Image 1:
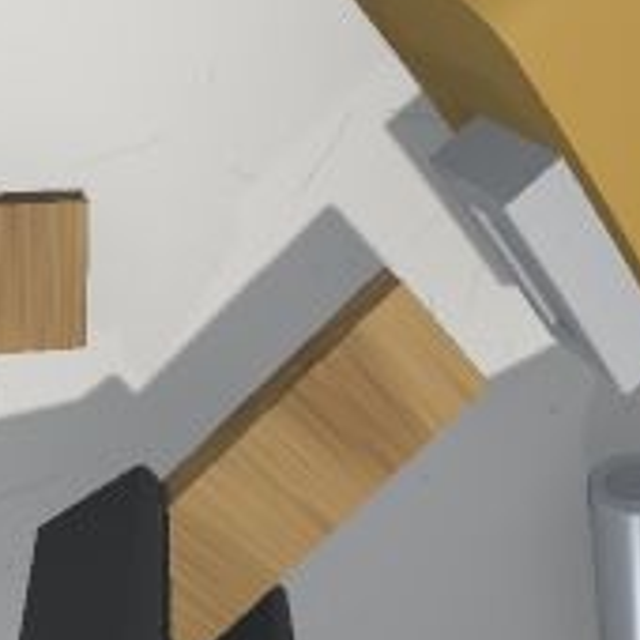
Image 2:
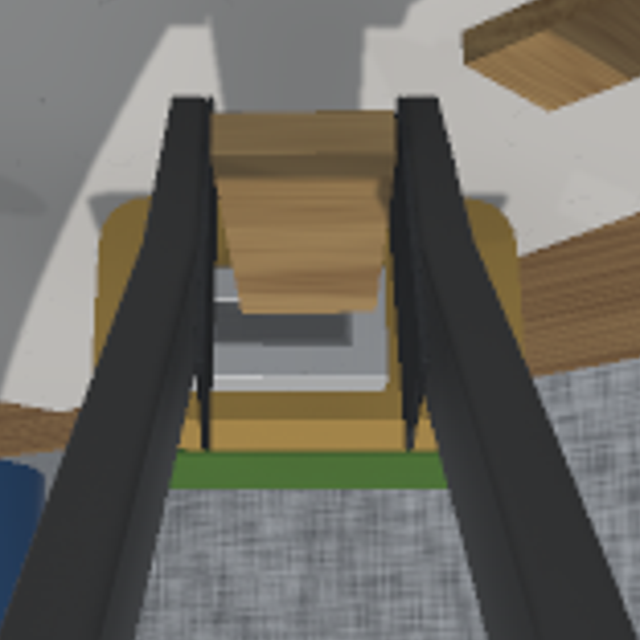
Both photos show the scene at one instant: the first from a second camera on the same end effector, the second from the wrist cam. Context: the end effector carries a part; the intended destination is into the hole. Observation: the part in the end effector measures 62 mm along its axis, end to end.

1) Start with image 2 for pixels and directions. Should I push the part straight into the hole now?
No. Tilt the part's rear end 2.2 degrees right, pivoting on its tip. Move the part 4.2 mm left. Then guide it straight in.
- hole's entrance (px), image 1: [529, 278]
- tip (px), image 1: [439, 326]
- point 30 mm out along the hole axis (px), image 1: [362, 429]
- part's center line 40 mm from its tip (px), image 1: [218, 535]
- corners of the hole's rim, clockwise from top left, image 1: [472, 207], [502, 227], [582, 347], [553, 324]
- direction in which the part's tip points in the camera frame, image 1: [0.70, -0.67, -0.25]
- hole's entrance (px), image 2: [281, 321]
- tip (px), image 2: [308, 297]
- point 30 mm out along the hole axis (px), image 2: [283, 263]
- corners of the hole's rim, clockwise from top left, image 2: [213, 300], [350, 300], [350, 343], [212, 342]
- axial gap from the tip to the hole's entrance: 13.6 mm
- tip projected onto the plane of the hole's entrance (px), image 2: [306, 321]
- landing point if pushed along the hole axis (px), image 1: [515, 257]

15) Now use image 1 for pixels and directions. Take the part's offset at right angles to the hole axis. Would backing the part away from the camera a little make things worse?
No

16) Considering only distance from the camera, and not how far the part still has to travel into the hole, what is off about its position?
It is too close to the camera
